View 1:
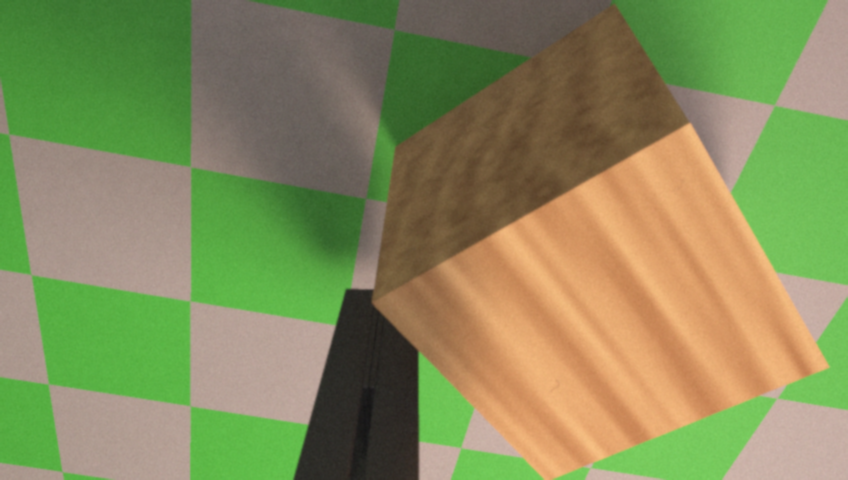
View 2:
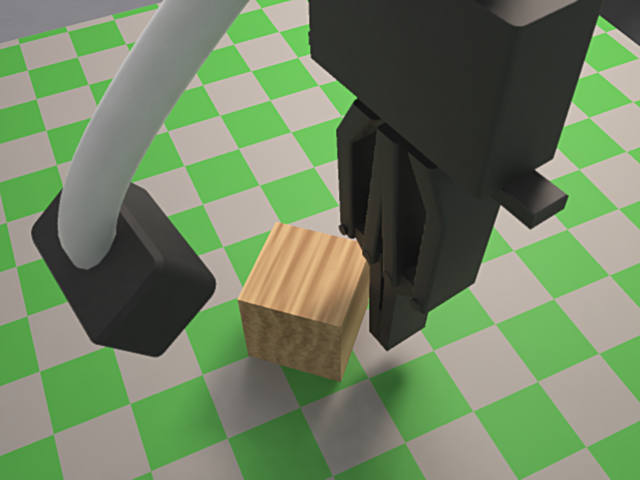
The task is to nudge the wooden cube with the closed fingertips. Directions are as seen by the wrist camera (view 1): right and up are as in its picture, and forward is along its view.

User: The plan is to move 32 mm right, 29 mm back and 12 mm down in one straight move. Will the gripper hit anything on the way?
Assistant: Yes.
